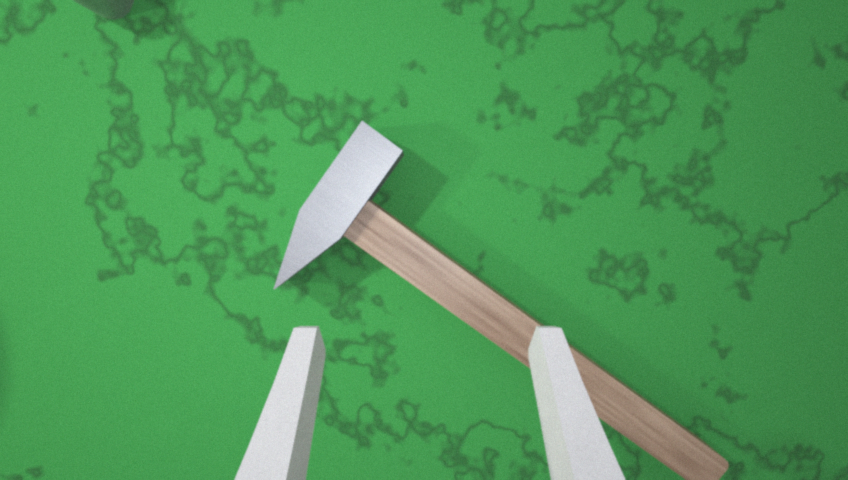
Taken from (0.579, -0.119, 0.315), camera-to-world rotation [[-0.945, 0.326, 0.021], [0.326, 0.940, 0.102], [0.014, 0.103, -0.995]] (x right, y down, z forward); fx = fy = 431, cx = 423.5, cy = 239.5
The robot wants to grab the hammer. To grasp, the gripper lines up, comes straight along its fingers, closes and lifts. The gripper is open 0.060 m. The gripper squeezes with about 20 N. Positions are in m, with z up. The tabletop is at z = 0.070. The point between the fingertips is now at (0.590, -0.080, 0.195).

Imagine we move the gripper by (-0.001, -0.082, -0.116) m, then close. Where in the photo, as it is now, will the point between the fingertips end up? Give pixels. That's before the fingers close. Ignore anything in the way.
(375, 125)

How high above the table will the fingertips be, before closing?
0.010 m

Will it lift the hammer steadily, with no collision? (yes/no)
no

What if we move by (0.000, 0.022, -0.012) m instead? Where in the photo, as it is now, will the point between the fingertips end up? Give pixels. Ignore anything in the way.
(449, 389)

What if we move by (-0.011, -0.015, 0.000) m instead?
(447, 274)

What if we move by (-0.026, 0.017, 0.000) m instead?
(531, 361)

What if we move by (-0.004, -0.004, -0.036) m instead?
(431, 293)
